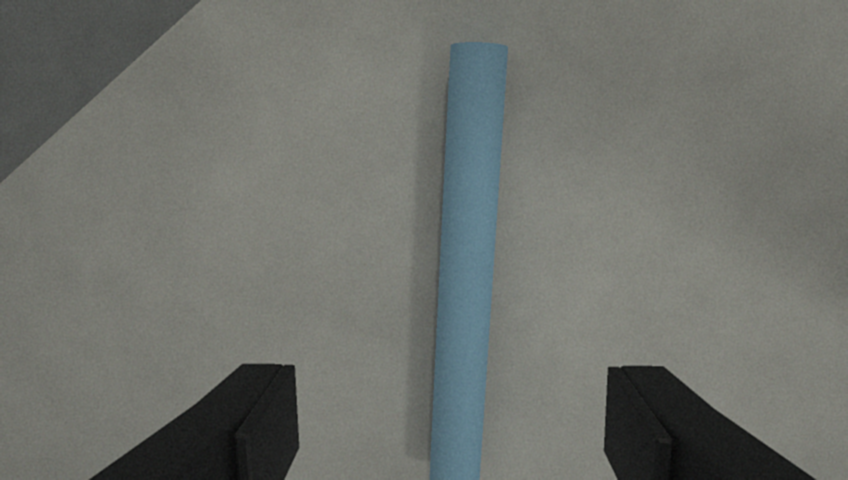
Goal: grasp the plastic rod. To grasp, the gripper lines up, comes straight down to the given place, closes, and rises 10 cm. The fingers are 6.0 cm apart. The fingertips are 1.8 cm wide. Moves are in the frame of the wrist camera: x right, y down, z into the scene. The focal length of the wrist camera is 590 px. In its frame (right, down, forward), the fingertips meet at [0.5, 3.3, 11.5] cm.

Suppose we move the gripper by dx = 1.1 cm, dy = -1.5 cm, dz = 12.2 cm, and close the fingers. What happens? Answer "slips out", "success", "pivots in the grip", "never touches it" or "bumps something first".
never touches it

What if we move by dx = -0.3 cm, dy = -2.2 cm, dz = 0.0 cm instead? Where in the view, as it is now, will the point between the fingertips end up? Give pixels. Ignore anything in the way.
[434, 295]

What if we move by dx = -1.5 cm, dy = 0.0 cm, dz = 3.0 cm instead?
[382, 373]

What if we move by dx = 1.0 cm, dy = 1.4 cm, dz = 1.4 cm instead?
[493, 450]

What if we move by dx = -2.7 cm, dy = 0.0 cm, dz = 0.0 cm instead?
[313, 407]

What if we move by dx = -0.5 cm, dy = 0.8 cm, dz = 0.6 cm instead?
[422, 439]

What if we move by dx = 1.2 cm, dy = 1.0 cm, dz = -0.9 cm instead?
[518, 475]
